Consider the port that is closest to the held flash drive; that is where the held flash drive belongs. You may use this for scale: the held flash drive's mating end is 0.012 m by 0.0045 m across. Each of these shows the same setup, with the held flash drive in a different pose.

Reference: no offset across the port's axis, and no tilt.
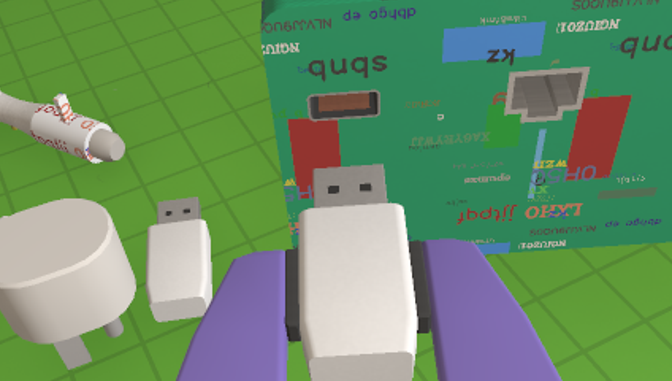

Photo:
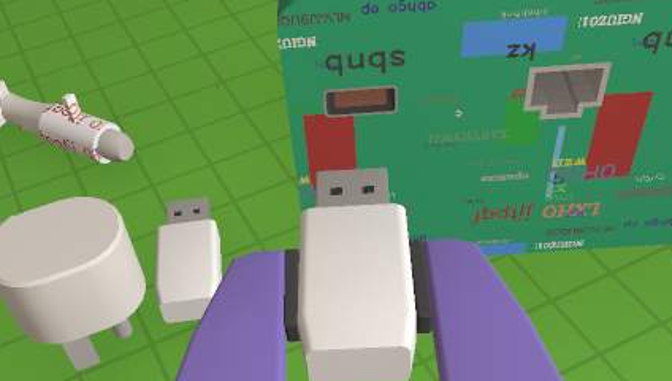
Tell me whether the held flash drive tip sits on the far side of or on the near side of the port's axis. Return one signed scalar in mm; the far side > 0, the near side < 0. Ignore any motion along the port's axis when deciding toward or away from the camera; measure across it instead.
2.8
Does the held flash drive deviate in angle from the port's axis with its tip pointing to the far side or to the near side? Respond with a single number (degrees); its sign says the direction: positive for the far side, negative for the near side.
2

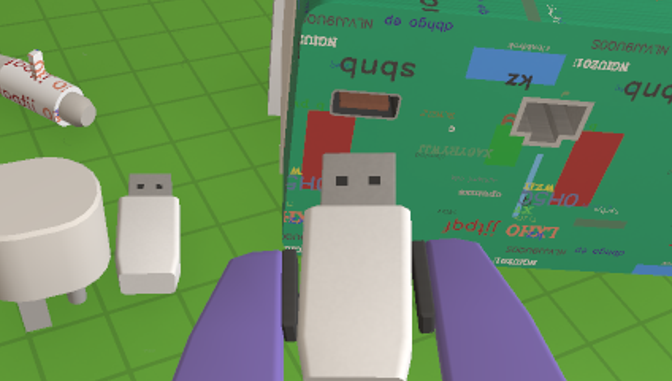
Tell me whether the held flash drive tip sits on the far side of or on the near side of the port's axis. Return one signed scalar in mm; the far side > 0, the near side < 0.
-7.4
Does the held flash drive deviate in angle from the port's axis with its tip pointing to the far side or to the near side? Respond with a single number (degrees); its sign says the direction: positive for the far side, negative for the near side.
-12

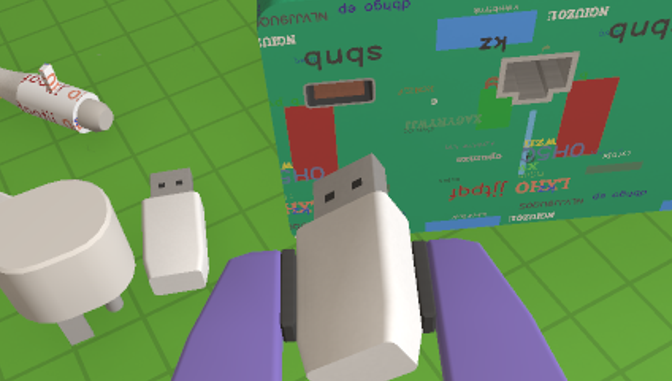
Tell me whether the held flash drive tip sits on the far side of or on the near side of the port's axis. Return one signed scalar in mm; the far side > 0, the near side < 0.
-2.1
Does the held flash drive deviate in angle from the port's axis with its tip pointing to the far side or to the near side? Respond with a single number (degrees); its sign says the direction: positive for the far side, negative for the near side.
5

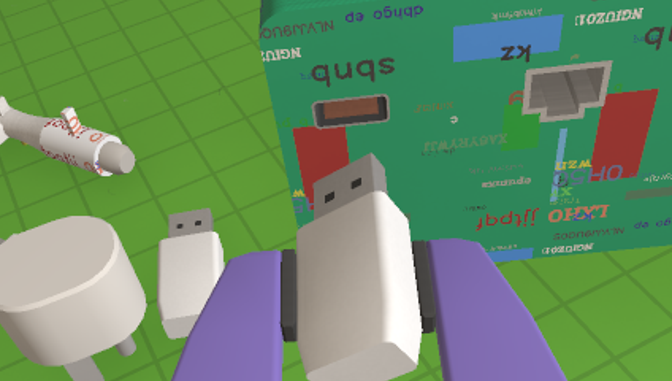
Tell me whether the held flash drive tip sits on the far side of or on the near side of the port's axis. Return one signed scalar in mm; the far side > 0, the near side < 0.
4.1
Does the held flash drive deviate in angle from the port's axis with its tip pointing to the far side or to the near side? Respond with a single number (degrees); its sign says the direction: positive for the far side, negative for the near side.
0

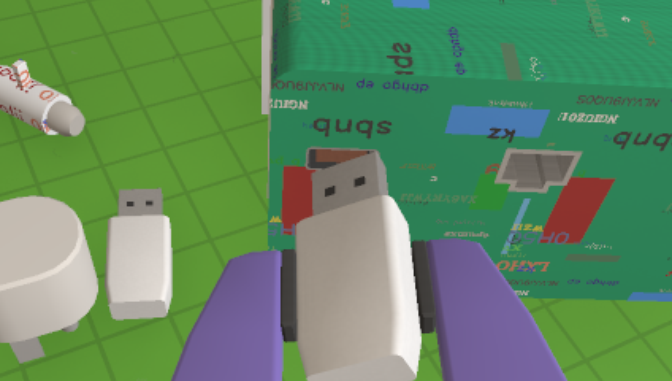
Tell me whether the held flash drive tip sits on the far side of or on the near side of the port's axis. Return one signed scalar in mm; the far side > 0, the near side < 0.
-9.1
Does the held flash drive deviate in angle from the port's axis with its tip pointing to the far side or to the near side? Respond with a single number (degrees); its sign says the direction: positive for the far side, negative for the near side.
1
